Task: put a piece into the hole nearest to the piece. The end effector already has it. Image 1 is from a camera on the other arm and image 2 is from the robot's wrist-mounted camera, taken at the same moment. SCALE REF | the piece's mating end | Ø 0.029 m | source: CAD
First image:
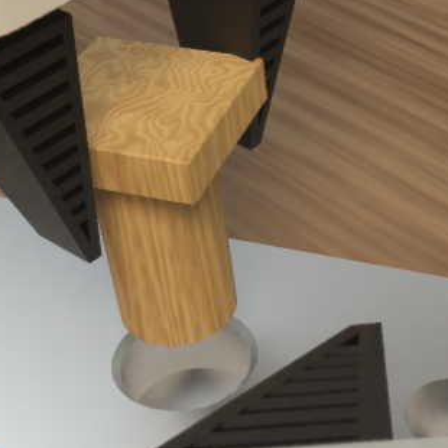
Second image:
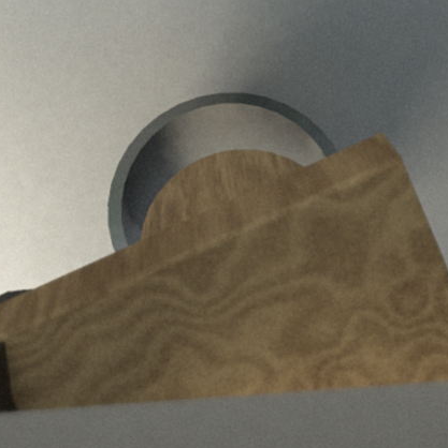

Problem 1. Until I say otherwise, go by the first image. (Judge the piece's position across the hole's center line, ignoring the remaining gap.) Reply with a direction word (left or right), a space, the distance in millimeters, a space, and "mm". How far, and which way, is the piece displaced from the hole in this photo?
right 1 mm
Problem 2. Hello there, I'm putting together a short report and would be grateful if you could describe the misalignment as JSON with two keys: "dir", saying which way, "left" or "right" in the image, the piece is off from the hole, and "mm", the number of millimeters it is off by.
{"dir": "right", "mm": 1}
